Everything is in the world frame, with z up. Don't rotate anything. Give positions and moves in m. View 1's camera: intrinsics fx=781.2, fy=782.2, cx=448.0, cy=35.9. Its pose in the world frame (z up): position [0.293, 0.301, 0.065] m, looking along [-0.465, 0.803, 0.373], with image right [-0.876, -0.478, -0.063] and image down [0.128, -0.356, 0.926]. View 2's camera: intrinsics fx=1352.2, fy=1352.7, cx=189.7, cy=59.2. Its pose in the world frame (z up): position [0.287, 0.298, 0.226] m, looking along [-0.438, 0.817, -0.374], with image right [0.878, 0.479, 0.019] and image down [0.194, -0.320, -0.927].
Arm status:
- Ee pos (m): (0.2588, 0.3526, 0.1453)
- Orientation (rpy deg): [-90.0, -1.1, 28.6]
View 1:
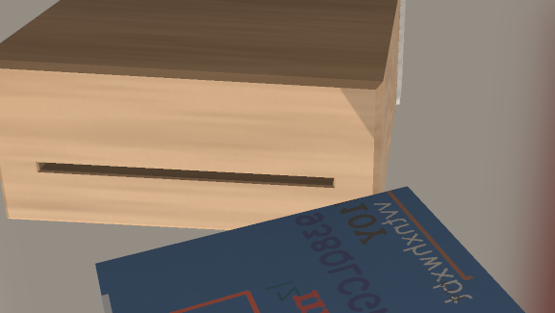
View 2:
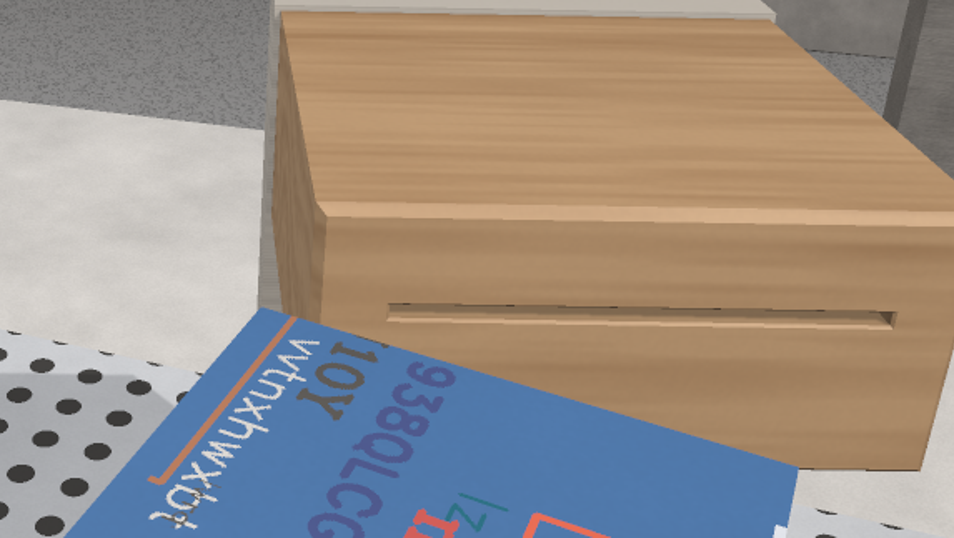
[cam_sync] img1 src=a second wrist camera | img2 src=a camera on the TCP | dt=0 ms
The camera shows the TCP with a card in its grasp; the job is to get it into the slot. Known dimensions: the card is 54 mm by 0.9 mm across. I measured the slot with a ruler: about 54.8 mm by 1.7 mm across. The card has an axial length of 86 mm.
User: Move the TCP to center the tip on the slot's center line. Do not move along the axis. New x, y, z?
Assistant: (0.2742, 0.3610, 0.1449)
